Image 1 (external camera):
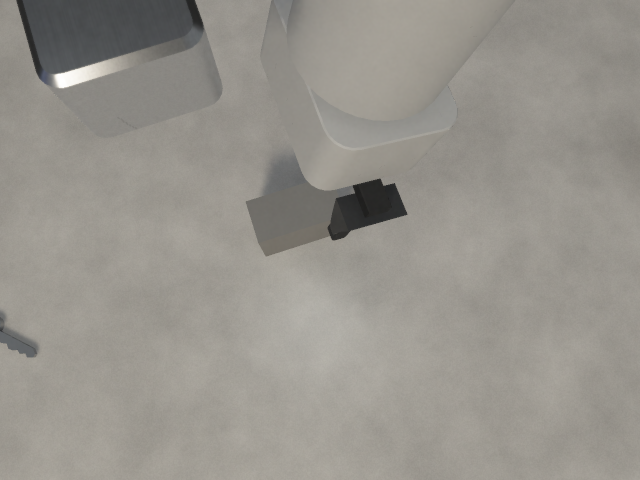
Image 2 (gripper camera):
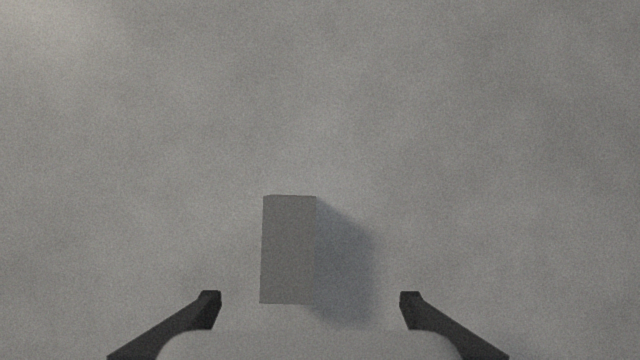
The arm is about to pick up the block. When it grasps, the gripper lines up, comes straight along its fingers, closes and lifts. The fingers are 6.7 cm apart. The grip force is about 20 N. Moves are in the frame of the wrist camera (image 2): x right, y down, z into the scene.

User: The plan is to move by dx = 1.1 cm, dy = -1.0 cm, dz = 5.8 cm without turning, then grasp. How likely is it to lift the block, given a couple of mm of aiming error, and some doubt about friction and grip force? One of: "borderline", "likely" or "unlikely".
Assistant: borderline
